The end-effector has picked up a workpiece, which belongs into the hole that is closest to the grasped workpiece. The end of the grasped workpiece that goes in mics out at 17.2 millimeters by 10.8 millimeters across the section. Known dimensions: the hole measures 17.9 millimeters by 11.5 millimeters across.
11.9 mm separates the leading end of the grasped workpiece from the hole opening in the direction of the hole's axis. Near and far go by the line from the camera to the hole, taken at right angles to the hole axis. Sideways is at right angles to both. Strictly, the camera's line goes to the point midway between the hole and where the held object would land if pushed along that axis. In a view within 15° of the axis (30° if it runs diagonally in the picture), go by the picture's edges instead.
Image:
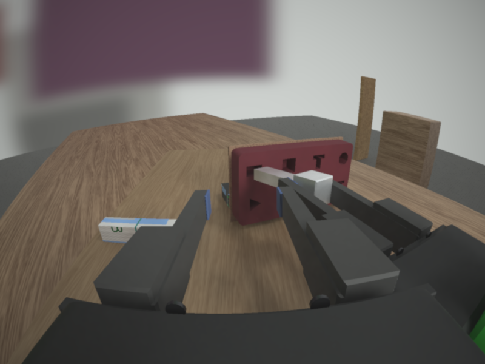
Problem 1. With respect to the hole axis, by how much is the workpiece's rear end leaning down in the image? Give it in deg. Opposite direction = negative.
-13
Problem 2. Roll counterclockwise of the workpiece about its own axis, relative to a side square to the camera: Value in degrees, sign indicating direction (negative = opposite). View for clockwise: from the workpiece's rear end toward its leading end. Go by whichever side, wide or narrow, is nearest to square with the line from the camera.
22
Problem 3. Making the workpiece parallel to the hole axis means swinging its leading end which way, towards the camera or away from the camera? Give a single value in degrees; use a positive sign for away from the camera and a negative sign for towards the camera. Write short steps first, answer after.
Leading end at (260,173)
50 mm back along its center line: (297,184)
If it were straight, that would be at (286,192)
The difference has a component of 6.0 px away from the camera
At about 0.88 px/mm, that's 6.0 / 0.88 = 6.8 mm
Its rear end leans asin(6.8 / 50) = 8° that way, so its leading end points towards the camera
=> 8
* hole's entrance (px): (254,170)
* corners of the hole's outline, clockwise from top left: (246,166), (262,164), (261,174), (246,177)
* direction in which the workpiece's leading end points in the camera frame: [-0.60, -0.23, 0.77]
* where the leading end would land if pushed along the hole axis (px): (255,169)
